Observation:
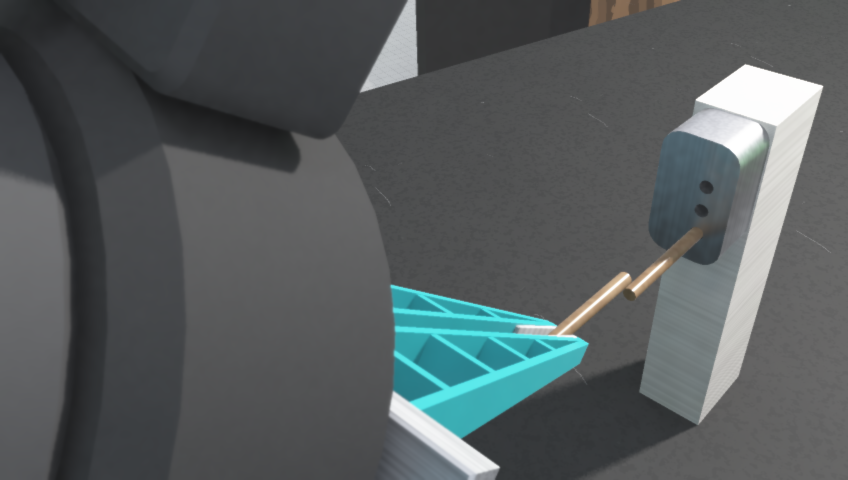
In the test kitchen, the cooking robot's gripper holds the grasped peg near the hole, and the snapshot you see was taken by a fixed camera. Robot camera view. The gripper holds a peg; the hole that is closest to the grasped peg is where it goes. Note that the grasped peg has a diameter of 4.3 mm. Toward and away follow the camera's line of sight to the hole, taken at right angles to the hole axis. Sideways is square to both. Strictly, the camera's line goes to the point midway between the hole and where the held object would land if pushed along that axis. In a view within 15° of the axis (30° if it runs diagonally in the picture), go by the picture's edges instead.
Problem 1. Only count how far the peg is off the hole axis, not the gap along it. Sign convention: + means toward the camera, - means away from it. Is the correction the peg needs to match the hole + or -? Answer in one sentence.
The correction is +.
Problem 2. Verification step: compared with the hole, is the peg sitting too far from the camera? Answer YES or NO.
YES
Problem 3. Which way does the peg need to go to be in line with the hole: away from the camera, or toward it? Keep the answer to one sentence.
It needs to go toward the camera.
